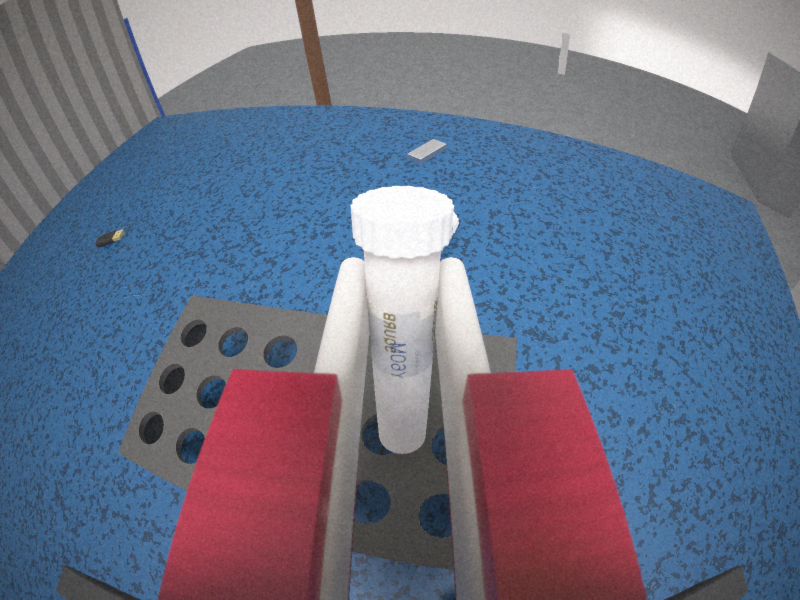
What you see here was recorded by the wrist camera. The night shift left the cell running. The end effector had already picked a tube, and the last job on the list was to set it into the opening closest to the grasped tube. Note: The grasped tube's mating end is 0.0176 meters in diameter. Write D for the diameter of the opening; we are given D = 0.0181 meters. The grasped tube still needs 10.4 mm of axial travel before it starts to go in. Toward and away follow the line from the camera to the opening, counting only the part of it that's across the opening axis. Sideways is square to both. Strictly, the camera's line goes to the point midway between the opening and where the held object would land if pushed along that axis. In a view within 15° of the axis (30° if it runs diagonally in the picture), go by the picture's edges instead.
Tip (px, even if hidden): [402, 435]
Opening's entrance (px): [382, 433]
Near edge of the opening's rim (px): [390, 453]
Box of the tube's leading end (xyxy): [381, 418, 423, 452]
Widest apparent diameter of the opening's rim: 44 px
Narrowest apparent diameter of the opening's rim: 41 px
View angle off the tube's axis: 31 deg
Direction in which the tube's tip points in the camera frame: [0.00, 0.80, 0.60]
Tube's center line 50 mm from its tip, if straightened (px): [387, 384]
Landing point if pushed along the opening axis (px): [404, 441]
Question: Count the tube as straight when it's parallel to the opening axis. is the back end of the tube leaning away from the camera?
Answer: yes
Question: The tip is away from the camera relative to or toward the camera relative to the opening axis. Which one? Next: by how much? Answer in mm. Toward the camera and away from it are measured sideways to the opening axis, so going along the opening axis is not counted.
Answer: Toward, 6 mm
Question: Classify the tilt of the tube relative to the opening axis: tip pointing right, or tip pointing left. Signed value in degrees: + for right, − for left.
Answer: -9
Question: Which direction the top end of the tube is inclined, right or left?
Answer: It is inclined to the right.
